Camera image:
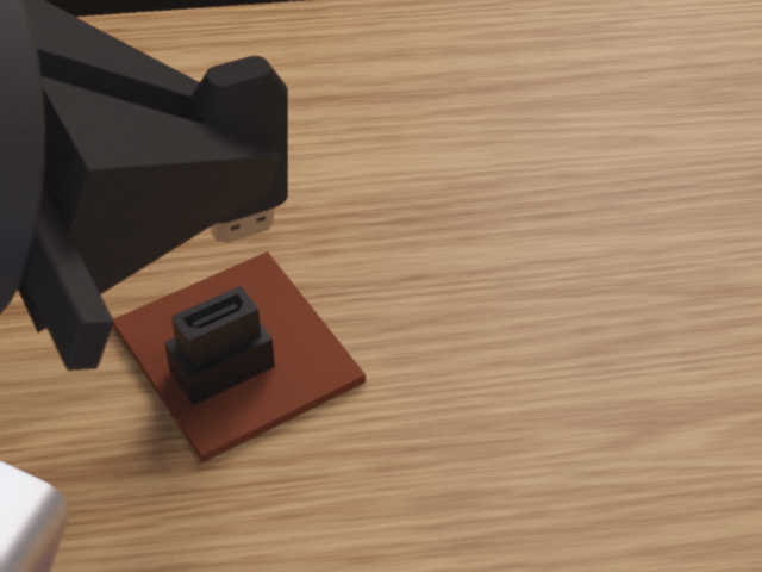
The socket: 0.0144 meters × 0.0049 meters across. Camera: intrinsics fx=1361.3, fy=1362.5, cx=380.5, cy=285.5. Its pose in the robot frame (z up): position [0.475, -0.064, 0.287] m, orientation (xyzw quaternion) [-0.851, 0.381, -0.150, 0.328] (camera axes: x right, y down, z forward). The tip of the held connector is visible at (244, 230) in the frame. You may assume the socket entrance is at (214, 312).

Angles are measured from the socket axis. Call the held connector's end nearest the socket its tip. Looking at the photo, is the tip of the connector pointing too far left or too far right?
It's pointing too far left.
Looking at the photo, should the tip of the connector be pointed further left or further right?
It should be pointed further right.
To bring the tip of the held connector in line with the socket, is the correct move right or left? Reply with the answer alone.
left
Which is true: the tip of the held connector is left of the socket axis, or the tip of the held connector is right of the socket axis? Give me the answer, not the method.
right
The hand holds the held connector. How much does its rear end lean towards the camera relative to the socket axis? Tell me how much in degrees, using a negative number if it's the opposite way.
0
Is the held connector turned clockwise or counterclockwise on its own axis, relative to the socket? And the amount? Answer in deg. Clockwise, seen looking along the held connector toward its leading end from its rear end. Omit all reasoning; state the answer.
5 degrees clockwise
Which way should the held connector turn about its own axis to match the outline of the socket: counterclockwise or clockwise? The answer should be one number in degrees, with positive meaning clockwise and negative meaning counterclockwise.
-5
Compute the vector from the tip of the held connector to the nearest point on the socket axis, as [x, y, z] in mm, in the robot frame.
[-7.8, 4.1, 0.0]
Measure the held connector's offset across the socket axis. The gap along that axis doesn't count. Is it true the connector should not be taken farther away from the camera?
Yes
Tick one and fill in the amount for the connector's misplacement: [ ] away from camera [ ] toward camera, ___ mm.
Away from camera, 1.8 mm
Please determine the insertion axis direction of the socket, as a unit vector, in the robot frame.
[0.00, 0.00, -1.00]
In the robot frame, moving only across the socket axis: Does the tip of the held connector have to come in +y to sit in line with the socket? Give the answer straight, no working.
yes
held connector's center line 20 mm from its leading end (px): (242, 162)
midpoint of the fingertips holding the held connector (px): (258, 149)
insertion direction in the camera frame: [-0.01, 0.67, 0.74]
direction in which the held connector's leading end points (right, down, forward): [-0.05, 0.68, 0.73]
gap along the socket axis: 2.39 cm
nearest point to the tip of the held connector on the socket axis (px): (205, 240)
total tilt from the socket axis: 3 degrees
